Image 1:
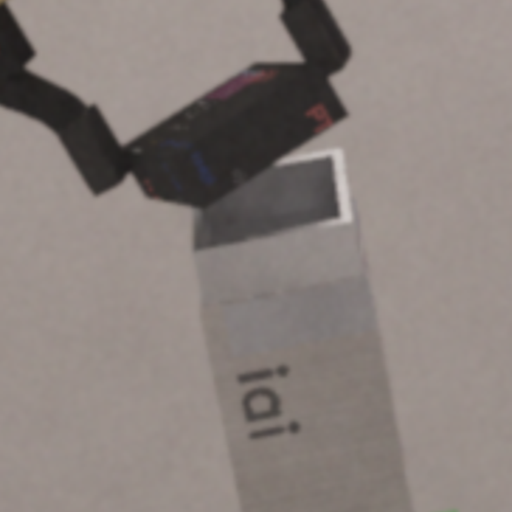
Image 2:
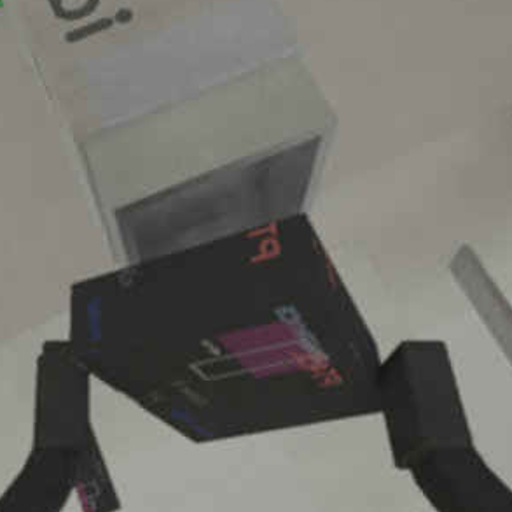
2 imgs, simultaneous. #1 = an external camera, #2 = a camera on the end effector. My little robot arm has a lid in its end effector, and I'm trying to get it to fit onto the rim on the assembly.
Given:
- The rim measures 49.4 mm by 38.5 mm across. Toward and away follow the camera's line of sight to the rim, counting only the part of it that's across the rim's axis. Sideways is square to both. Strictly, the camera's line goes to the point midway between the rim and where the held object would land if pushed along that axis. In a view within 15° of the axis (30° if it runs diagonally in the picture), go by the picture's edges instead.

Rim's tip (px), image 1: (269, 198)
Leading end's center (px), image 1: (245, 158)
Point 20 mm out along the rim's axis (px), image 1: (254, 123)
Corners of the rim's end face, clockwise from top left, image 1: (191, 176), (341, 148), (352, 221), (192, 251)
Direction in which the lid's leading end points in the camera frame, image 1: [0.47, 0.86, 0.20]
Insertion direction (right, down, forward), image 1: [0.13, 0.94, 0.32]
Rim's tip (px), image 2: (222, 233)
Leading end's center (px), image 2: (236, 315)
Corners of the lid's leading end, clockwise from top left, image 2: (70, 283), (305, 210), (376, 343), (191, 382)
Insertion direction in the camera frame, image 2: [-0.35, -0.85, 0.39]
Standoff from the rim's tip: 14.0 mm
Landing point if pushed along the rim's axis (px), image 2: (206, 254)
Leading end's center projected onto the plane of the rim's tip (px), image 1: (256, 210)
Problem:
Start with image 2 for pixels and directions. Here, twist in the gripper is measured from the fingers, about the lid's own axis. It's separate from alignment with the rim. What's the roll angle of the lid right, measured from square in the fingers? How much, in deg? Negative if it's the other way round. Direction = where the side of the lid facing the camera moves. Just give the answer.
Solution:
-30
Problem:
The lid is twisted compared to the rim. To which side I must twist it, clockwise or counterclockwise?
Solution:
Clockwise
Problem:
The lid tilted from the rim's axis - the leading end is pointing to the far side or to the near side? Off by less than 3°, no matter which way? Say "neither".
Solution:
Far side
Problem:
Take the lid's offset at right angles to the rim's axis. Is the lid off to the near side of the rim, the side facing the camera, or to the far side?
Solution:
far
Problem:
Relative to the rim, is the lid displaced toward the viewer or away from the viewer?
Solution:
Away from the viewer
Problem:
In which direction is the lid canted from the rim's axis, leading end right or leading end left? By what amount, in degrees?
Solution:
17° right
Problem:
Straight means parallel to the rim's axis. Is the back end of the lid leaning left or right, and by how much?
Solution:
Left, 17°
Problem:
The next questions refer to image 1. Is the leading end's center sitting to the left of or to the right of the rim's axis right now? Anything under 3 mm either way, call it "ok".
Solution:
Left
